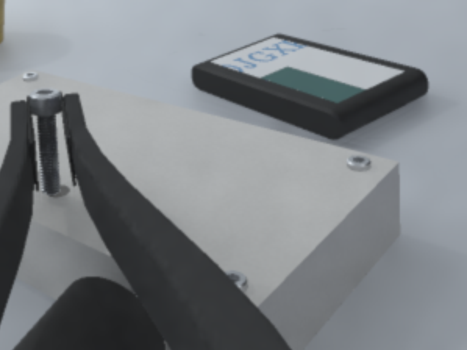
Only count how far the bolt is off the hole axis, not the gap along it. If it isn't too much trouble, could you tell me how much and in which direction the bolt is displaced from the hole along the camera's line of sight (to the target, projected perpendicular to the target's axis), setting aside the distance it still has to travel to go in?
2 mm toward the camera
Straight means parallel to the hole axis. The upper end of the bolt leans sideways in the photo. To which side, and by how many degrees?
Right, 4°
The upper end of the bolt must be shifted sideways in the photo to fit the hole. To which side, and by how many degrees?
Left, 4°
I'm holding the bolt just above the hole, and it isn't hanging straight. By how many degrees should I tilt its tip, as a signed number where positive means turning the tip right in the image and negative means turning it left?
4°
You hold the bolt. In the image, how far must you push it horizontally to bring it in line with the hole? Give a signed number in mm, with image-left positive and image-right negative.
-1 mm
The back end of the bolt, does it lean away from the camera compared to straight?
Yes
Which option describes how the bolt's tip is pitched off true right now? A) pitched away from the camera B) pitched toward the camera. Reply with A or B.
B
